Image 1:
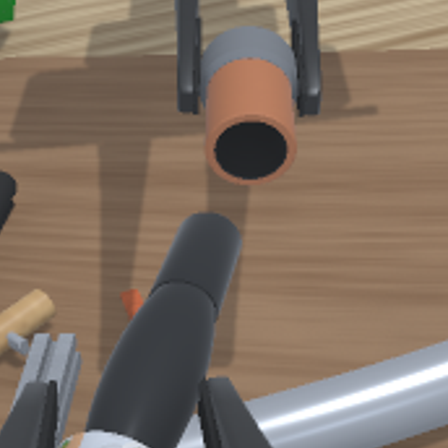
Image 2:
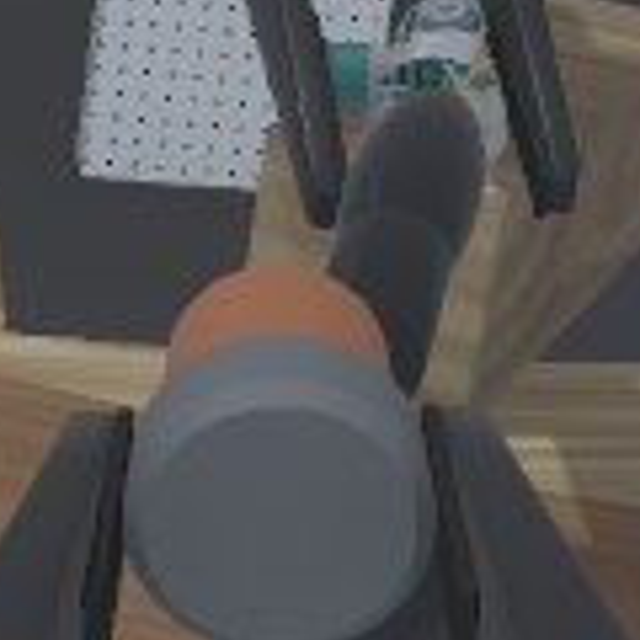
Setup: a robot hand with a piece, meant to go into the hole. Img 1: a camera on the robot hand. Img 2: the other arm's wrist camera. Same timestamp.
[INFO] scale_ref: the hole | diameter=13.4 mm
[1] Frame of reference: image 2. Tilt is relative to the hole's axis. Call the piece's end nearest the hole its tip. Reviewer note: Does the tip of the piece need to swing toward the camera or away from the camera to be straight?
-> The tip needs to swing 7° toward the camera.
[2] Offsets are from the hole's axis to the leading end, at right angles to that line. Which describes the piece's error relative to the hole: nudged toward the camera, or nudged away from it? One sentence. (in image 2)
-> It's nudged away from the camera.
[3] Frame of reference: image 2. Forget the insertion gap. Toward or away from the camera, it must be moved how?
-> Toward the camera
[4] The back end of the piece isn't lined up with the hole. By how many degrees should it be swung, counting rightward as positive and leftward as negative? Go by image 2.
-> -12°
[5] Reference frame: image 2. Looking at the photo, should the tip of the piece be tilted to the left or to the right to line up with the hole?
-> To the right.
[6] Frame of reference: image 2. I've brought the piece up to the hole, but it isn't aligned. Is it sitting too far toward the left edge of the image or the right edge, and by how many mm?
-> The right edge, 6.7 mm
